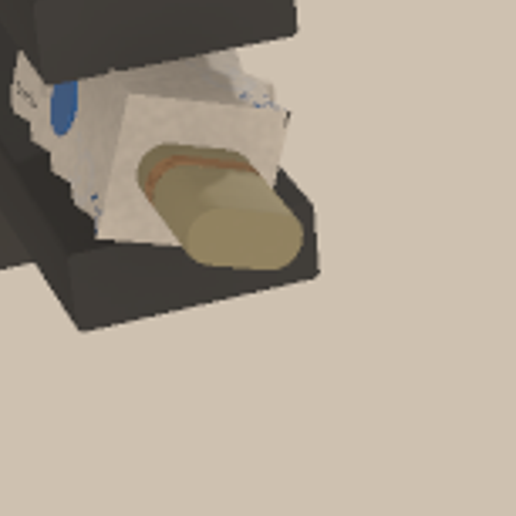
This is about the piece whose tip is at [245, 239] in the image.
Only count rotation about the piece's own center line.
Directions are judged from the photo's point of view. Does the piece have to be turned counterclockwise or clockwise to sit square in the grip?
counterclockwise
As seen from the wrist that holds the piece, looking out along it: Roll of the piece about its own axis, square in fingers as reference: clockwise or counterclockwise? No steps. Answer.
counterclockwise
